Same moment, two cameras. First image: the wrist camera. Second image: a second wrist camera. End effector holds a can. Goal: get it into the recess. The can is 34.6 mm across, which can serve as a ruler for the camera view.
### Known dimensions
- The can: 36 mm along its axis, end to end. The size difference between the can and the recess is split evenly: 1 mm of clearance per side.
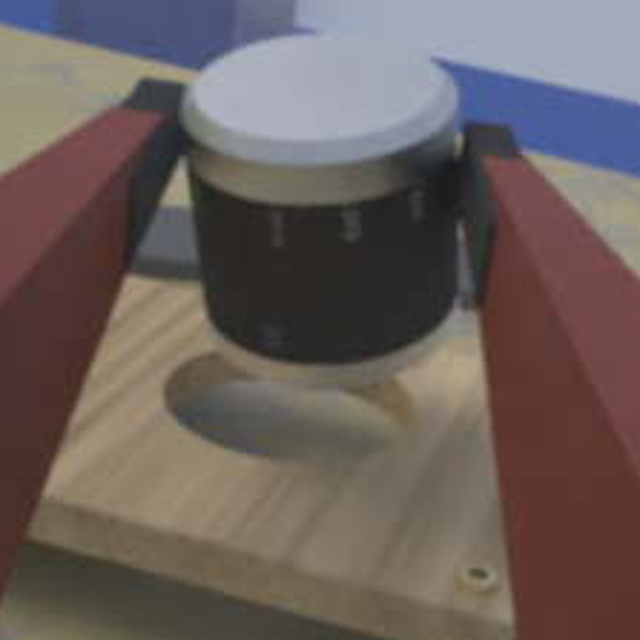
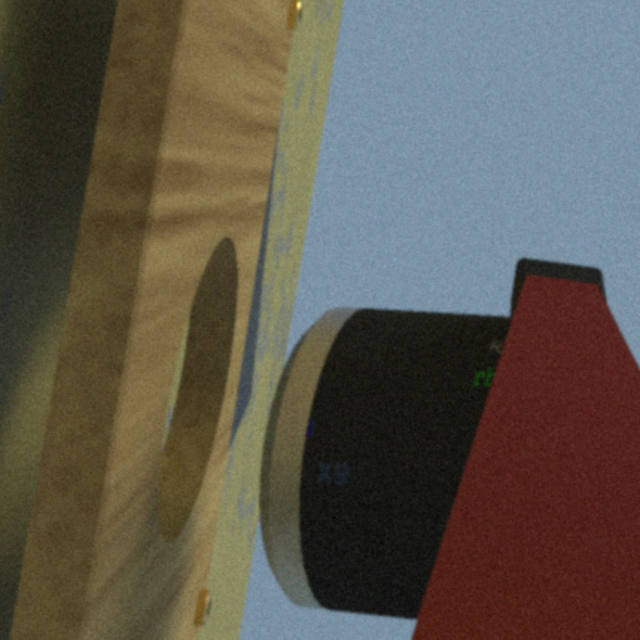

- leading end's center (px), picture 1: (334, 320)
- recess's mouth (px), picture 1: (291, 398)
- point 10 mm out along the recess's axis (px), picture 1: (299, 335)
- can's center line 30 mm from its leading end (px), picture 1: (321, 127)
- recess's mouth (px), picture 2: (202, 385)
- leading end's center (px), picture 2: (311, 450)
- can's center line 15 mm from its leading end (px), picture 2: (430, 460)
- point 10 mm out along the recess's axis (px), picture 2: (283, 395)
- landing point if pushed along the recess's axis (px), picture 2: (190, 435)
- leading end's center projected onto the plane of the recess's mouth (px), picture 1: (322, 414)
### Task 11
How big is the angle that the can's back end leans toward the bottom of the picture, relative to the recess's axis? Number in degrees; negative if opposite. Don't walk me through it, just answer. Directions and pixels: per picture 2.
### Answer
-2
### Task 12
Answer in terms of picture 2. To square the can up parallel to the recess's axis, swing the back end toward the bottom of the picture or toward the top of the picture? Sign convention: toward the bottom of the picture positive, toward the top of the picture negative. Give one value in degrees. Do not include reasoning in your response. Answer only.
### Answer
+2
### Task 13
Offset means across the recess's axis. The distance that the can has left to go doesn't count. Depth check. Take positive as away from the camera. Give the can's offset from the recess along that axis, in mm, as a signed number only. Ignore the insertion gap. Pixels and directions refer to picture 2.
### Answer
-1.3
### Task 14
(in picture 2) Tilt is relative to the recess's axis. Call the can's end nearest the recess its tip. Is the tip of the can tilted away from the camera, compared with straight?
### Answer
Yes
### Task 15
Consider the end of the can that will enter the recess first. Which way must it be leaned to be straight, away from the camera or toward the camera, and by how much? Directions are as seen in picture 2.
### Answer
Toward the camera, 16°
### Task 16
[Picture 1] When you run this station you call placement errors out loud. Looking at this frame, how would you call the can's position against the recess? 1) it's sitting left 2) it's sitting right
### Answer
2
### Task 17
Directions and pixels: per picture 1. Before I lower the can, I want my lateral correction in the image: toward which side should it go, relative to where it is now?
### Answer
The left.
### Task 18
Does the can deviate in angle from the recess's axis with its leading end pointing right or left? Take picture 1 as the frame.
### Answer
right
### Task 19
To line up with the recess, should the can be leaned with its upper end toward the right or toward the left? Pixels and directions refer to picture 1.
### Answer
Its upper end should be leaned toward the right.
